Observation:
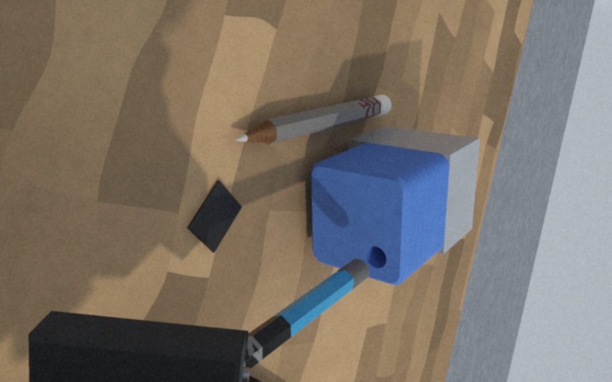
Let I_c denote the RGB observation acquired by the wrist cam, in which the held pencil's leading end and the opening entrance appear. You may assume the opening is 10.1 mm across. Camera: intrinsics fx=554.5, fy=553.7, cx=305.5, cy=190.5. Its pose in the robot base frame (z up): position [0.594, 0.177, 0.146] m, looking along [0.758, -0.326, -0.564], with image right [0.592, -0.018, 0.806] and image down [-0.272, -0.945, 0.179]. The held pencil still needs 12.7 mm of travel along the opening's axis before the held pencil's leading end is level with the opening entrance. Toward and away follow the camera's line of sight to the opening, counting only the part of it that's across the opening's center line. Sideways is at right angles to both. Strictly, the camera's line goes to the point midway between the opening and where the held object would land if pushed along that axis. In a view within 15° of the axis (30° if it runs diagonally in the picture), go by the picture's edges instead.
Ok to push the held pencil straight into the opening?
Yes. It's lined up and straight, so push it straight in.
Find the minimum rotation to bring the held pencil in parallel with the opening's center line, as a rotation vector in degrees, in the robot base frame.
[0, 0, 0]
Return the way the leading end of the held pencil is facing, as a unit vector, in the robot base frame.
[1.00, 0.00, -0.01]
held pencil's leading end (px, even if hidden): [360, 268]
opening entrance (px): [376, 257]
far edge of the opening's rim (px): [368, 262]
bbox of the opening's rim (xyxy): [365, 246, 386, 268]
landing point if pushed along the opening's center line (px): [375, 257]
